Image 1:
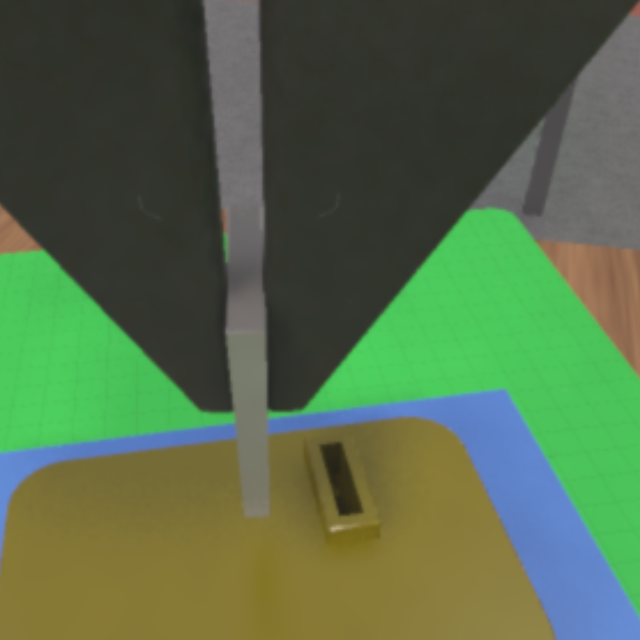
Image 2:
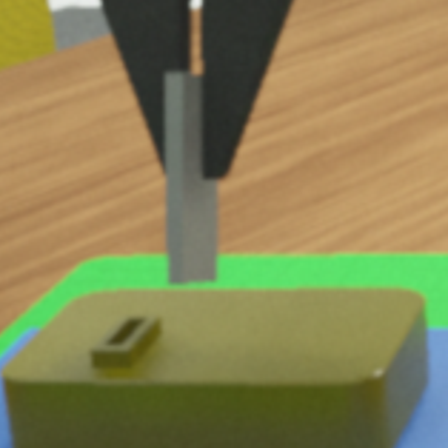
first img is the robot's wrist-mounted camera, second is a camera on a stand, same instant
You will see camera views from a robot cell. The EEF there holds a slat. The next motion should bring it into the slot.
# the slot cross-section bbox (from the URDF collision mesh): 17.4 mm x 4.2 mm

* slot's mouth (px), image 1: [340, 477]
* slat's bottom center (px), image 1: [256, 467]
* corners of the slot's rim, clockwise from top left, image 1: [318, 444], [341, 441], [364, 513], [339, 516]
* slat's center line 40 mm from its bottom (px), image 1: [246, 282]
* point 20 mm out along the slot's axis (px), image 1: [345, 384]
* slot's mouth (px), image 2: [125, 331]
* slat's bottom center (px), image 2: [192, 283]
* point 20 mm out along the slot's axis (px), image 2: [114, 240]
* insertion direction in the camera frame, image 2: [0.11, 0.88, 0.46]
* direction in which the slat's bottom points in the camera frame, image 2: [0.01, 0.98, 0.21]
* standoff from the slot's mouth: 9.2 mm
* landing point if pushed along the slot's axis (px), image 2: [196, 325]
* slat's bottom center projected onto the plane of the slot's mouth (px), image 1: [259, 506]

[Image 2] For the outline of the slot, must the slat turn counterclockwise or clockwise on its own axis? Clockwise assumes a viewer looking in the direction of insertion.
counterclockwise

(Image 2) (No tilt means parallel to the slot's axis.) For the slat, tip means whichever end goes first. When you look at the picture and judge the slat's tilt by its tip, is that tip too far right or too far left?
The tip is too far left.

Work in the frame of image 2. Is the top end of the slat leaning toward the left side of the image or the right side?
Right side

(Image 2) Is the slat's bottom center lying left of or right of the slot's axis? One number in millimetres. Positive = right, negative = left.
15.2

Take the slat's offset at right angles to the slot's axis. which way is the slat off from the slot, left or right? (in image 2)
right

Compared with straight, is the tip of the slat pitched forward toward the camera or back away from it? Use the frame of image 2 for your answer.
The tip is pitched forward toward the camera.

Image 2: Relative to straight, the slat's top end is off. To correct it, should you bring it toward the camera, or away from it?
toward
